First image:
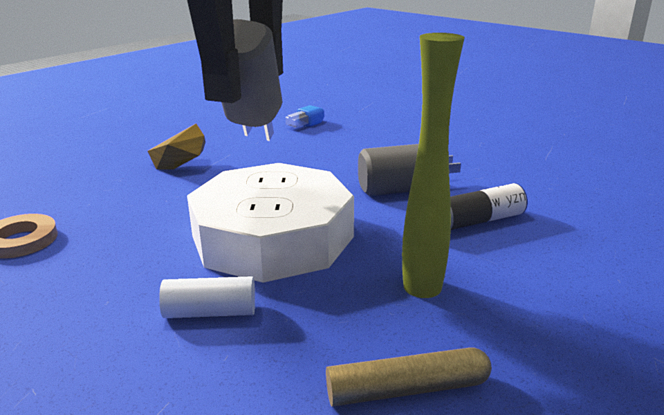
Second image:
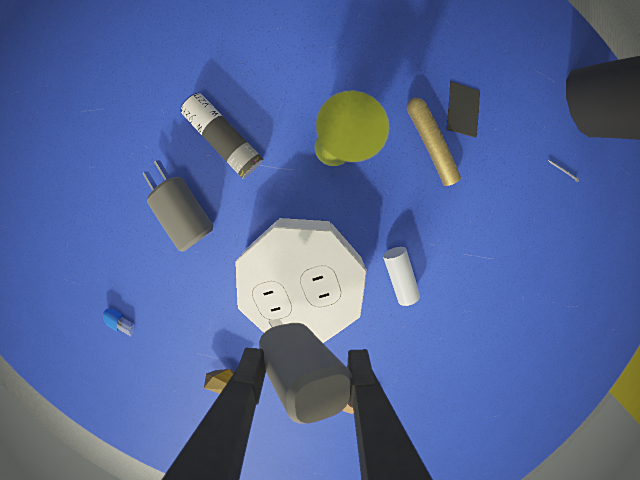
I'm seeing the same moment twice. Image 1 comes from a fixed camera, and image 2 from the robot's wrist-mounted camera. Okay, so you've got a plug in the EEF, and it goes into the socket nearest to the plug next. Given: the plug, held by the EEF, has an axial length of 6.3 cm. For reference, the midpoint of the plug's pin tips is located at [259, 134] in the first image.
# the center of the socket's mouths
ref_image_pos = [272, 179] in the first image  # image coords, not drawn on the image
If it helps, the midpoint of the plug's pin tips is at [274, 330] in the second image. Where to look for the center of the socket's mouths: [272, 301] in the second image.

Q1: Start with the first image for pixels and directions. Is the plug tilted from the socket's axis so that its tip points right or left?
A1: right

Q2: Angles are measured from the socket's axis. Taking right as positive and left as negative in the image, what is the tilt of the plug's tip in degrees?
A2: 6°

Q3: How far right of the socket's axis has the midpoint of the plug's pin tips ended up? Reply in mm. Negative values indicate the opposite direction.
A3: -5.3

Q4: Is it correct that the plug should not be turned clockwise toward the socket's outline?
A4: Yes

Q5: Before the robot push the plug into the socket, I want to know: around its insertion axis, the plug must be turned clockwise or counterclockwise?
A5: Counterclockwise

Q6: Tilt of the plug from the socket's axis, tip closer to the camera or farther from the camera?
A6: farther

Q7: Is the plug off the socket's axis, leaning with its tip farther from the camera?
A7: yes

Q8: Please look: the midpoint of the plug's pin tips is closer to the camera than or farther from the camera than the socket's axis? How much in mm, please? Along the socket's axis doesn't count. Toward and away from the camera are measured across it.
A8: closer, 3.8 mm

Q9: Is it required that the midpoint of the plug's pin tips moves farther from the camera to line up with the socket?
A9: yes
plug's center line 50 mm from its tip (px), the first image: [243, 58]
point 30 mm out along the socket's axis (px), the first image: [269, 129]
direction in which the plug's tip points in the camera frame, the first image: [0.04, 0.60, 0.80]
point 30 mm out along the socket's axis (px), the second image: [263, 326]
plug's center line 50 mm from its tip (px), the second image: [309, 381]
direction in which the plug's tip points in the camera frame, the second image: [-0.42, -0.15, 0.89]
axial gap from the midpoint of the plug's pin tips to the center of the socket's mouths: 28.5 mm
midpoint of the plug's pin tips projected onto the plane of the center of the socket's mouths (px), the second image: [281, 305]
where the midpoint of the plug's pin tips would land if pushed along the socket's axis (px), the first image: [262, 183]
